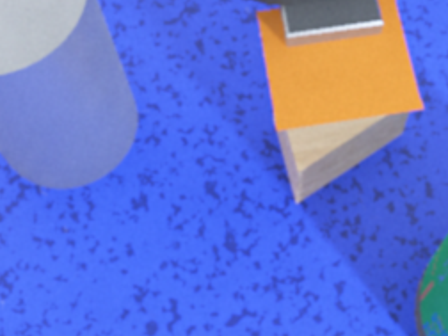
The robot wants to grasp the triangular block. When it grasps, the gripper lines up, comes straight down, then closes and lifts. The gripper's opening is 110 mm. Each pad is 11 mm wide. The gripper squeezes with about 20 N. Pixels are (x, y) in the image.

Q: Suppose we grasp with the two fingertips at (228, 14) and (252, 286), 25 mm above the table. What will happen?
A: The fingers miss it, and close on air.
